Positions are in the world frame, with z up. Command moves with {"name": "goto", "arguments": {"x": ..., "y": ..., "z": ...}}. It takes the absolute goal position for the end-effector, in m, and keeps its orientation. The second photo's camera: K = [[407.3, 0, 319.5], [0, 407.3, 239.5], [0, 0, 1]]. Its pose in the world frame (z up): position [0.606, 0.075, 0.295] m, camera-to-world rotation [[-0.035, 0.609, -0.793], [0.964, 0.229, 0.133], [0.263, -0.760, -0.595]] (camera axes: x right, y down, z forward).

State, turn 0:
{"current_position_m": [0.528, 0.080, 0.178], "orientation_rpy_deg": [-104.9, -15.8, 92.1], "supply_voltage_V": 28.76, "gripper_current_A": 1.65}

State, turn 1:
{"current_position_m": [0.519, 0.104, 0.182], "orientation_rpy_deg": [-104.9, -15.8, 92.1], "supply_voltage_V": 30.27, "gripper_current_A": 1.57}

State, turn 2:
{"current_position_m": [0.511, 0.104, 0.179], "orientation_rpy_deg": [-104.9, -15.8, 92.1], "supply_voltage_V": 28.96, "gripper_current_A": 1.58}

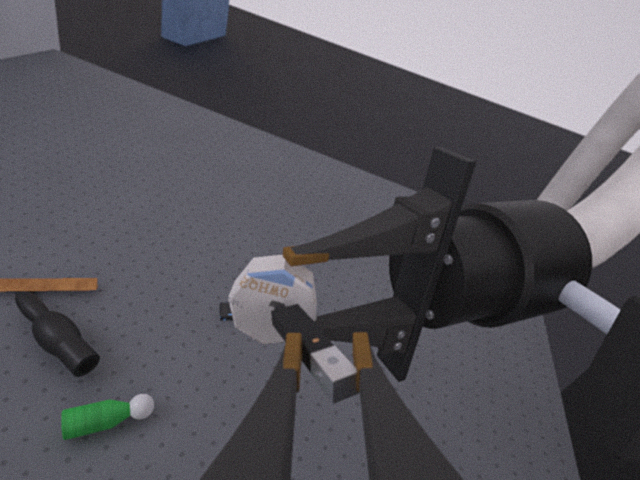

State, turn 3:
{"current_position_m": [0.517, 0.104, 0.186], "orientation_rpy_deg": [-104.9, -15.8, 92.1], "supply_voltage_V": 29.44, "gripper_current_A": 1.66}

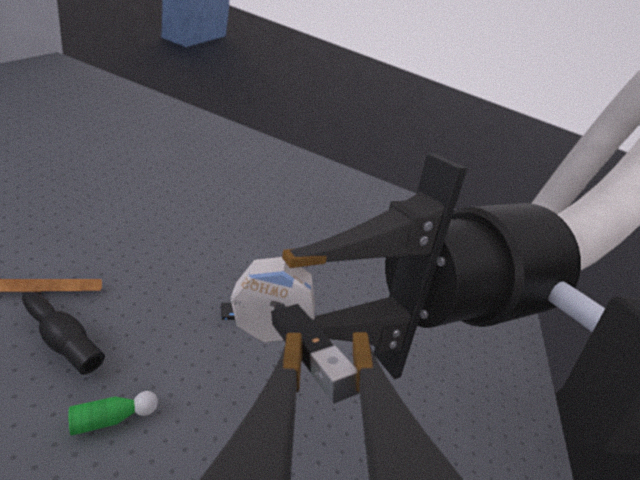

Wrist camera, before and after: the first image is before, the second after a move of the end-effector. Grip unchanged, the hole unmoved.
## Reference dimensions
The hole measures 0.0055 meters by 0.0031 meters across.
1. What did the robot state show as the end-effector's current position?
[0.517, 0.104, 0.186]
